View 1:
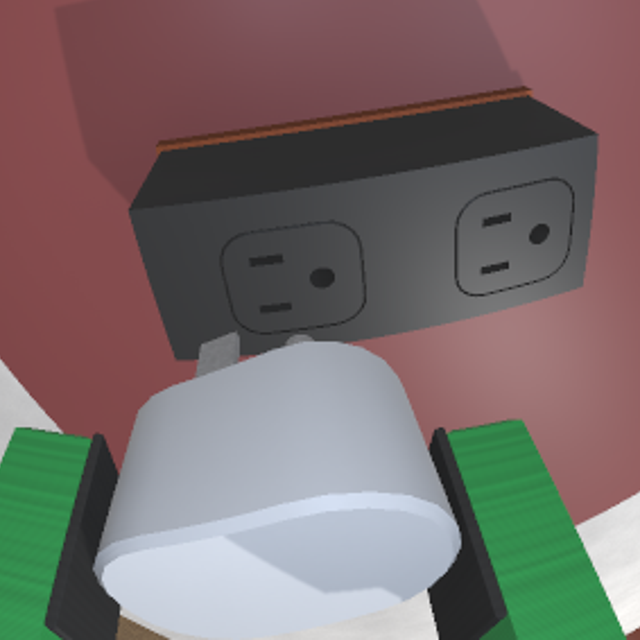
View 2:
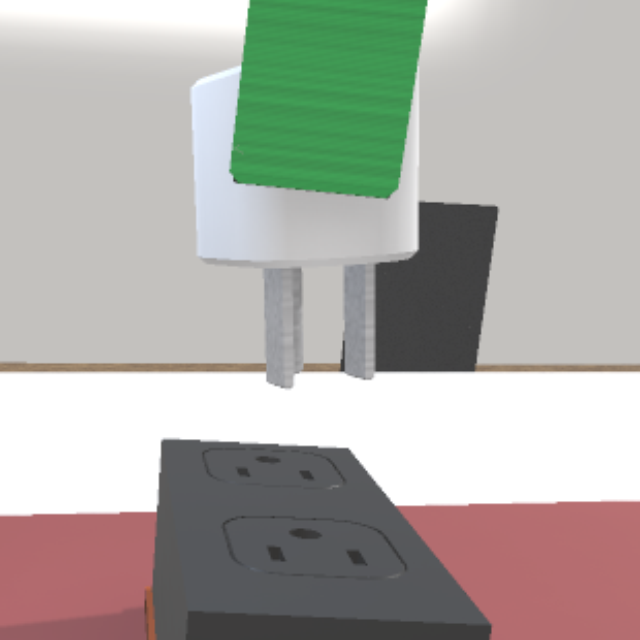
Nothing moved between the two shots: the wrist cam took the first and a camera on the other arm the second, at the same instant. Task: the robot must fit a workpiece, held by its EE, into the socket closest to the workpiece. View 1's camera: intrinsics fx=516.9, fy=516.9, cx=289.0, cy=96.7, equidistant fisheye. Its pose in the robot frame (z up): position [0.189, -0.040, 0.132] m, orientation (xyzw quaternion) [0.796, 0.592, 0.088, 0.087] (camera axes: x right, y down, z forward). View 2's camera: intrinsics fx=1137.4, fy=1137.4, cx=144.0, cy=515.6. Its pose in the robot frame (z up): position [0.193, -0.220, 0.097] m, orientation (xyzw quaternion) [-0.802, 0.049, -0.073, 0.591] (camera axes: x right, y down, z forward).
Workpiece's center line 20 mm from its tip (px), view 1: (269, 442)
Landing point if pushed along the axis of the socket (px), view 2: (287, 554)
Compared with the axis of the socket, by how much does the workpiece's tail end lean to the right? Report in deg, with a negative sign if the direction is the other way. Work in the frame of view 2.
-7
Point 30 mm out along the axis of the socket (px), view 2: (330, 359)
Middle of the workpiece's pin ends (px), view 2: (304, 377)
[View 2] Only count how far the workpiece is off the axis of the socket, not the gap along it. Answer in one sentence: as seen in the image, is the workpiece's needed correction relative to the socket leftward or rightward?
Its needed correction is rightward.
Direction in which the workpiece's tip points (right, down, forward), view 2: [0.05, 0.96, 0.26]
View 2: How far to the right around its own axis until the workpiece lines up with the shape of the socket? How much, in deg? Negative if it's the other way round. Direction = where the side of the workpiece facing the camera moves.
-17
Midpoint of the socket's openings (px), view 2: (311, 545)
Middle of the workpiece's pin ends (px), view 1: (267, 357)
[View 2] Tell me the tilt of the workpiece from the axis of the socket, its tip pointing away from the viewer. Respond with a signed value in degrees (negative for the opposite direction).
-1
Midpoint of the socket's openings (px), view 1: (294, 281)
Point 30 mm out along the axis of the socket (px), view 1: (303, 381)
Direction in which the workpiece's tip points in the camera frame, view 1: [-0.05, -0.13, 0.99]
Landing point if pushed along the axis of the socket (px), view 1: (267, 267)
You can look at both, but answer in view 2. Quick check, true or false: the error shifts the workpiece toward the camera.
True
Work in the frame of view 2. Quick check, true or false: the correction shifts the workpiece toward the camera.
False
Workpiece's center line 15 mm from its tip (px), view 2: (302, 275)
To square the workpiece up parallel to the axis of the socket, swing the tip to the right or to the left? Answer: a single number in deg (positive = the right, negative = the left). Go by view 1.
+1
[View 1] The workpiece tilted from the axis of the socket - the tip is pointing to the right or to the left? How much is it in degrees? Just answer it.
Left, 1 deg
